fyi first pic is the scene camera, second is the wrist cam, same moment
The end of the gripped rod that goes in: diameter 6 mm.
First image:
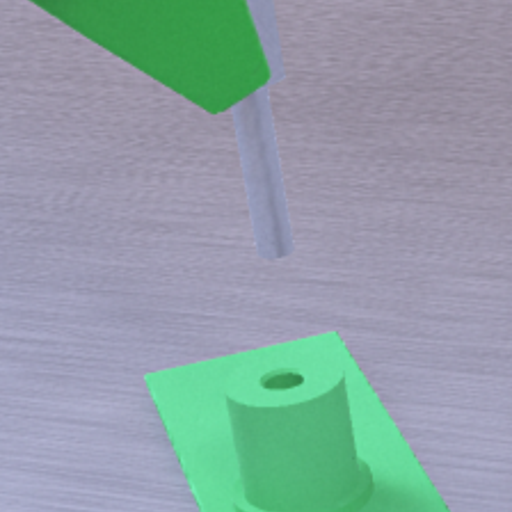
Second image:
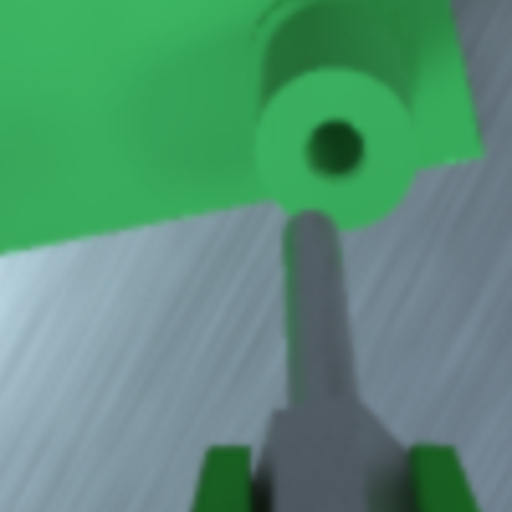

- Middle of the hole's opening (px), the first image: (283, 378)
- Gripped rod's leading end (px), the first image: (275, 250)
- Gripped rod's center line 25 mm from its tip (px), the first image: (250, 105)
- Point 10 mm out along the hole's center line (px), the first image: (274, 324)
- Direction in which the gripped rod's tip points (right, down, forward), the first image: [0.07, 0.85, 0.52]
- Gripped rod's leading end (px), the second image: (311, 239)
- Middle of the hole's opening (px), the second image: (336, 149)
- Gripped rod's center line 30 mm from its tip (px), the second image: (329, 474)
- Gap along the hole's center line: 21.4 mm
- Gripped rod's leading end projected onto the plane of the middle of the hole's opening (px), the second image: (310, 132)
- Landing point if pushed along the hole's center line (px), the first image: (295, 368)
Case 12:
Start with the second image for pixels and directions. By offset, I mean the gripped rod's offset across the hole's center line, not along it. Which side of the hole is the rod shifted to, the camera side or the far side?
The camera side, 2.1 mm.
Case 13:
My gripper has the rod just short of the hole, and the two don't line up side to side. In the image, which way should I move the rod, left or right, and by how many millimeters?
Right, 3.1 mm
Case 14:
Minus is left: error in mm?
-3.1 mm
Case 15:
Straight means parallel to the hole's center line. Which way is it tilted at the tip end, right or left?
left
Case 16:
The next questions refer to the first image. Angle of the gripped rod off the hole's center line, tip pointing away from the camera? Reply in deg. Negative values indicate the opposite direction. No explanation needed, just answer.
2
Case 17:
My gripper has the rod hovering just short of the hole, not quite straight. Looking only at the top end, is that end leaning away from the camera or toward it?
Toward the camera.
